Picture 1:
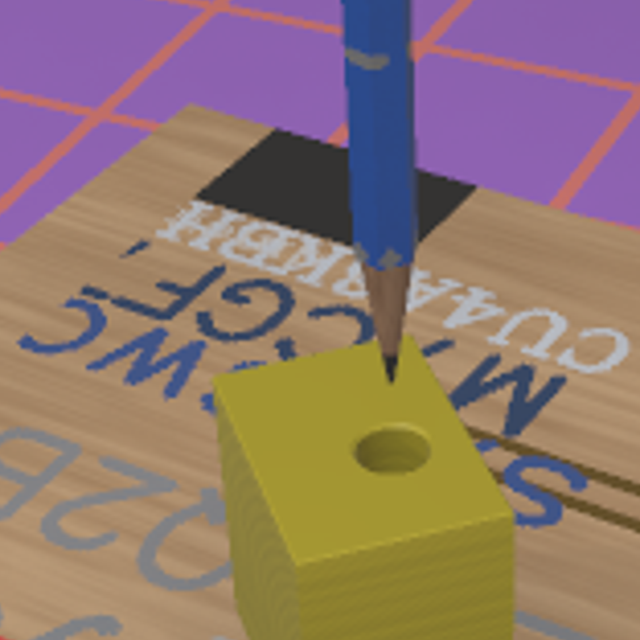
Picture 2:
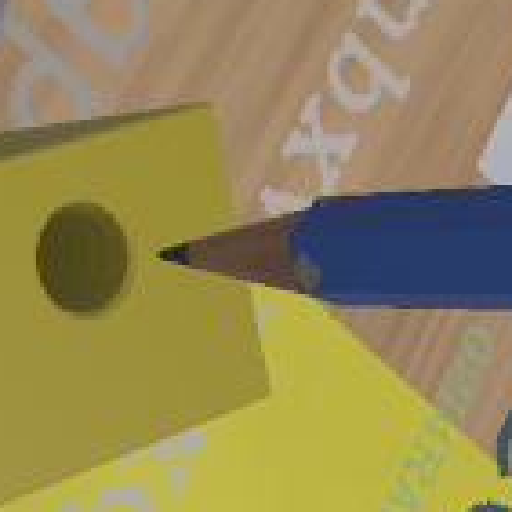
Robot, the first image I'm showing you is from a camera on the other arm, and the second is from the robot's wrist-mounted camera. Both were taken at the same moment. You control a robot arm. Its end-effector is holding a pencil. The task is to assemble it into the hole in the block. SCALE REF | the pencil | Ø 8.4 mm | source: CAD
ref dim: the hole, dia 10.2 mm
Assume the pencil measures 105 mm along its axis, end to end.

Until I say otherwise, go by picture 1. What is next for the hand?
It's lined up and straight, so push it straight in.
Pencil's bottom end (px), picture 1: (391, 381)
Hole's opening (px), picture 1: (392, 448)
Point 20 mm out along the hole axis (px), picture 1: (388, 324)
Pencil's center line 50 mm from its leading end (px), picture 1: (377, 30)
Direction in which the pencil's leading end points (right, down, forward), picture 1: [0.05, 0.72, 0.69]
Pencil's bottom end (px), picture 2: (161, 254)
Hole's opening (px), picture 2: (86, 257)
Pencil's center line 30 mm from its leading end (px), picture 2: (432, 249)
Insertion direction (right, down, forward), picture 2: [-0.51, -0.01, 0.86]
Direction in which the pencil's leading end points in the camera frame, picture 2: [-0.52, -0.01, 0.86]
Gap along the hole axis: 11.1 mm
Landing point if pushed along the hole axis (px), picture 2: (86, 256)
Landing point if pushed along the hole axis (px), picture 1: (393, 448)
